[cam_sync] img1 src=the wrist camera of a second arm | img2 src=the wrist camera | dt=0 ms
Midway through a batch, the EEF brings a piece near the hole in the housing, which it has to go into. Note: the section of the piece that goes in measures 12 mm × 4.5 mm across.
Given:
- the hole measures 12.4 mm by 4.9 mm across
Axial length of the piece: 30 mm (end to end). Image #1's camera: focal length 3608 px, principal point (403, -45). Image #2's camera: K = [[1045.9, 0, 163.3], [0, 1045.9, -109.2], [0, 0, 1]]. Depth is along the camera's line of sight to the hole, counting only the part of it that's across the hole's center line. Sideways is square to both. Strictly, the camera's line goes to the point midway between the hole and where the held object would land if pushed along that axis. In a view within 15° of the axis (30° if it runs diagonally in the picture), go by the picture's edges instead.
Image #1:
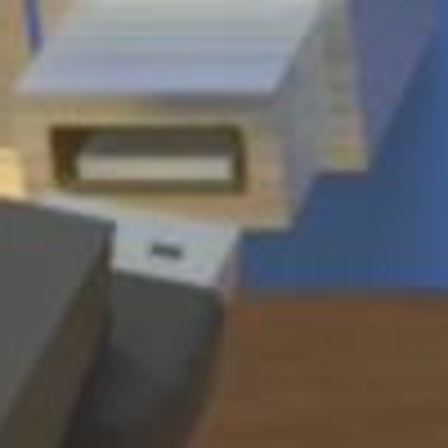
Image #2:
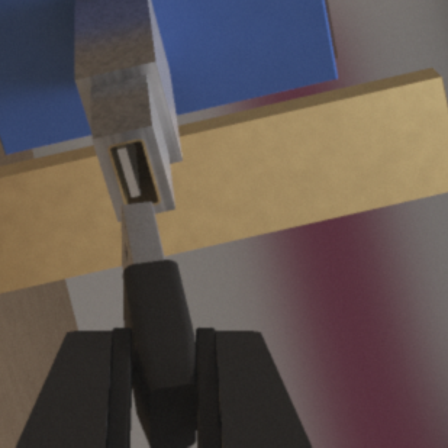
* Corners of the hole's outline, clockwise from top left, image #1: (47, 124), (242, 123), (250, 196), (57, 196)
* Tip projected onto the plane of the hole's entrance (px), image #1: (181, 171)
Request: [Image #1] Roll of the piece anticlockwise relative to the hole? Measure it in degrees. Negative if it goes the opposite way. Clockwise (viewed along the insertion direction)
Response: -12
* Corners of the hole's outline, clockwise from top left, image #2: (109, 147), (141, 140), (159, 202), (128, 209)
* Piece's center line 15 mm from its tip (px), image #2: (153, 317)
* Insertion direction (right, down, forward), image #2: [-0.08, -0.43, 0.90]
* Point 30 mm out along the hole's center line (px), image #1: (5, 392)
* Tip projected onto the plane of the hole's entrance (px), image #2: (132, 186)
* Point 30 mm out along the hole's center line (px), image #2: (148, 335)
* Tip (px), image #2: (136, 233)
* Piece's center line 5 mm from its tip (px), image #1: (119, 274)
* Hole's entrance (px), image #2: (134, 175)
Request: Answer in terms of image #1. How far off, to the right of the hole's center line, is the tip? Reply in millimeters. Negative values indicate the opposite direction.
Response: 2.1
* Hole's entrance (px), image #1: (148, 160)
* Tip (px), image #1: (138, 242)
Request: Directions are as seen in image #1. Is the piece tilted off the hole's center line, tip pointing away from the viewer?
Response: Yes
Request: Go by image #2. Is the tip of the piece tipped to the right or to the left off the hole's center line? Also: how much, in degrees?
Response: 5 degrees left
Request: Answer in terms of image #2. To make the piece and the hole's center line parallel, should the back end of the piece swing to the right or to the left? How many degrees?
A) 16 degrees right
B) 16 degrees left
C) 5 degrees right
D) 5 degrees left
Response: D
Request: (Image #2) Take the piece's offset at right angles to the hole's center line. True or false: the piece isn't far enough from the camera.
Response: False
